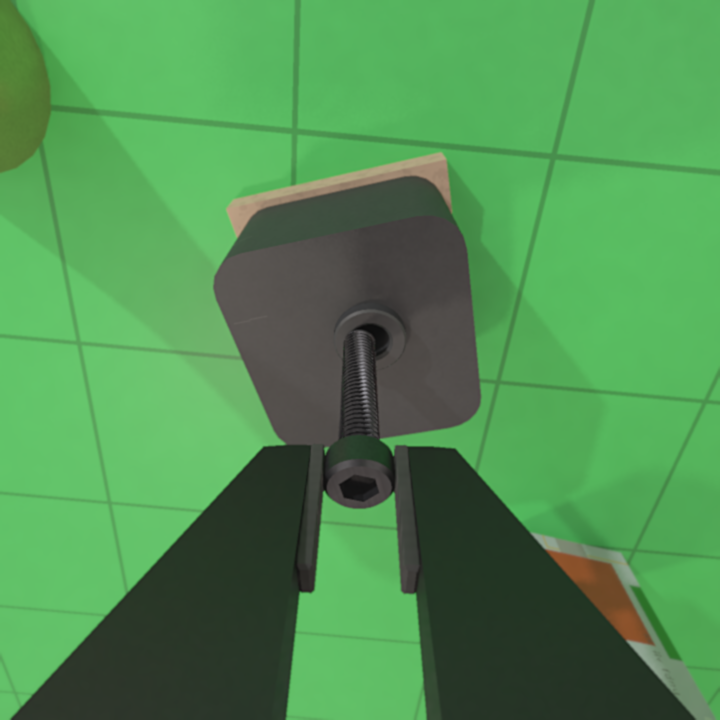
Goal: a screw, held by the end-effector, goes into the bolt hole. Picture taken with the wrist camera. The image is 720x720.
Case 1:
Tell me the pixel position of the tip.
(359, 342)
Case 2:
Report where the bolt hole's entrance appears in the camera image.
(370, 342)
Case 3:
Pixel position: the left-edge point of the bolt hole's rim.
(350, 342)
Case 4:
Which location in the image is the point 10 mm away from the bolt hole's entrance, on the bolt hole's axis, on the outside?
(370, 374)
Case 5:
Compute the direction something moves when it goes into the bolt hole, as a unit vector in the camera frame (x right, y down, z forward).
[0.00, -0.55, 0.83]
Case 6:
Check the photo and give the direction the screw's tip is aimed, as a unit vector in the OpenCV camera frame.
[0.00, -0.55, 0.83]
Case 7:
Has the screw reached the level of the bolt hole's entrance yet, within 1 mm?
yes
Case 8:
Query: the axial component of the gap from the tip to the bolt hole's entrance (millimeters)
0.2
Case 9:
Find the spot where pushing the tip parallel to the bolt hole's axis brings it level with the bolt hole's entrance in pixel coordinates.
(359, 342)
